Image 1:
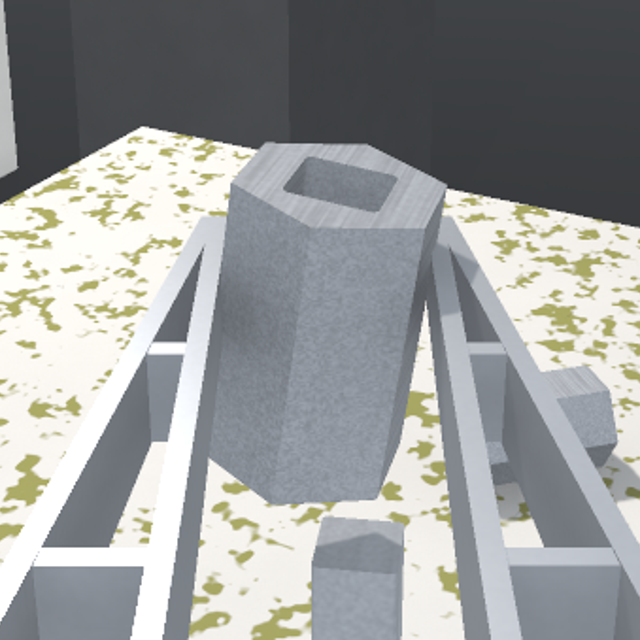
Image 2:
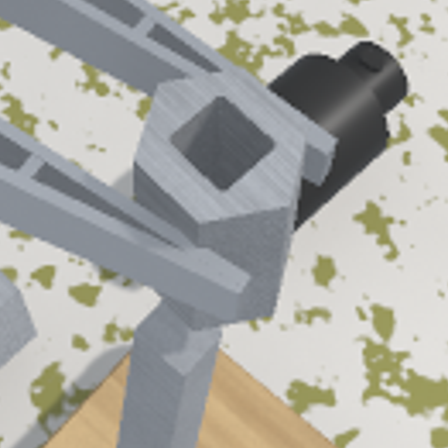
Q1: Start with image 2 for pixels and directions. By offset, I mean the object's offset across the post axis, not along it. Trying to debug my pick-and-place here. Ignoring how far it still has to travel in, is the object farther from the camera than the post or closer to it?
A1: Farther
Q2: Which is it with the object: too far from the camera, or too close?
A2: Too far from the camera, 6 mm.
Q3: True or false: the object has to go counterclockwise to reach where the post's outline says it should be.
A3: True.
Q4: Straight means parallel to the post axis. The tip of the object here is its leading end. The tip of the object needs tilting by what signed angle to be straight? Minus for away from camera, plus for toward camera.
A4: +7°
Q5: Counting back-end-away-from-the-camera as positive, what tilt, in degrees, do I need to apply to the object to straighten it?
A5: 7 degrees
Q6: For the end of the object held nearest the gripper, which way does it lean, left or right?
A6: left
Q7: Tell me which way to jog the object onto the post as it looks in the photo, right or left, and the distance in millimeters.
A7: Left, 3 millimeters
